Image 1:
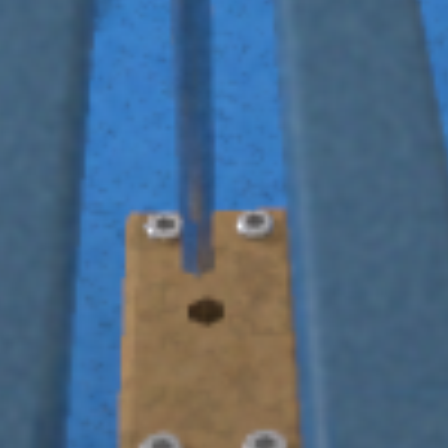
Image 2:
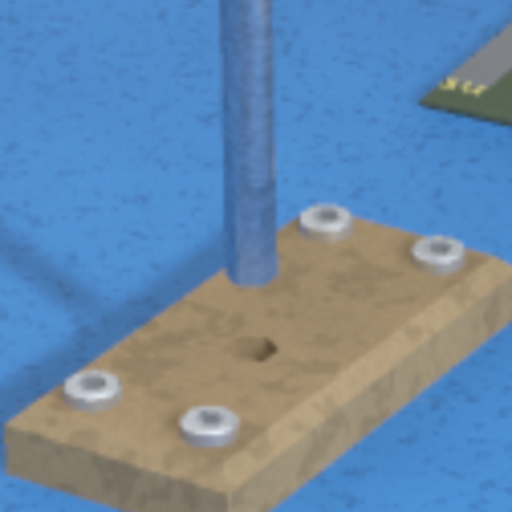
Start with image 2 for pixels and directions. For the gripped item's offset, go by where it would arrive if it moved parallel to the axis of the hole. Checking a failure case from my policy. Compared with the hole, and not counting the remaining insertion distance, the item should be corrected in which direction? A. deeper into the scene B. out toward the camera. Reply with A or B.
A
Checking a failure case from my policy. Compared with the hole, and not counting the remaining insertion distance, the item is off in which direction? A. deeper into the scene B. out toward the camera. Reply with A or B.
B
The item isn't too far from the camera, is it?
No, it isn't.
